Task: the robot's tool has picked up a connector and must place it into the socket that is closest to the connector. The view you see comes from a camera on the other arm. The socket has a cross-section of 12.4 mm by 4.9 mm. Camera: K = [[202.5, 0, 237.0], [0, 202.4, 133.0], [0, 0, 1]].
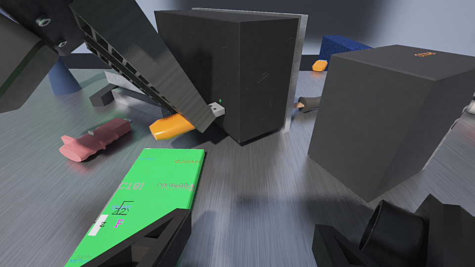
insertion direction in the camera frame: [0.83, -0.31, 0.47]
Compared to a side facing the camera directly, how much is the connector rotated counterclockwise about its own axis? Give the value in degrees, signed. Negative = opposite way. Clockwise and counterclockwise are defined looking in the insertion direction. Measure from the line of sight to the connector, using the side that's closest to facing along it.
-31
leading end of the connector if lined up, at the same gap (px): (220, 107)
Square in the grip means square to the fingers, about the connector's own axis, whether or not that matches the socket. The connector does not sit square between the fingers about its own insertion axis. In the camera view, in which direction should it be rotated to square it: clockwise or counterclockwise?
Counterclockwise
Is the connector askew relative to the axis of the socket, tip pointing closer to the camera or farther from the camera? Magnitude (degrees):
0 deg
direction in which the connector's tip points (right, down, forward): [0.80, -0.38, 0.46]
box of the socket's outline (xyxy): [216, 101, 225, 114]
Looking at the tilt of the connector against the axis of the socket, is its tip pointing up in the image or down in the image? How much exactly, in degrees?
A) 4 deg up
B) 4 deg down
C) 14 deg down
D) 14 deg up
A
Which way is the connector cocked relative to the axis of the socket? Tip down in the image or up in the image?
up
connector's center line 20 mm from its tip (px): (194, 117)
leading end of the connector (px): (220, 107)
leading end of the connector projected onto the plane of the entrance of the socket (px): (220, 107)
